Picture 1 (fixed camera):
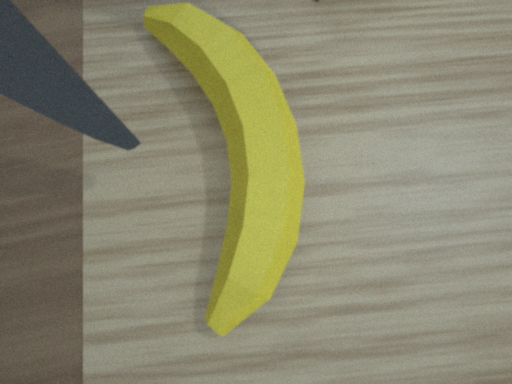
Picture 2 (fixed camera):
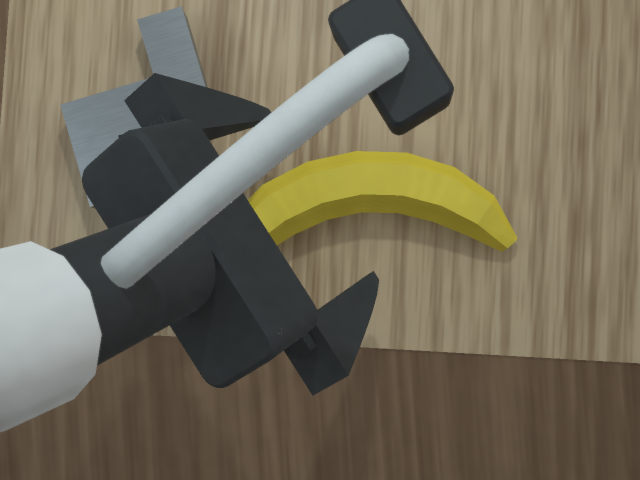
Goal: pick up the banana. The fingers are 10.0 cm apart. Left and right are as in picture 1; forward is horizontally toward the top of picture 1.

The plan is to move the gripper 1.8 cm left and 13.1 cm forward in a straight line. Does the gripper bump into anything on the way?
No
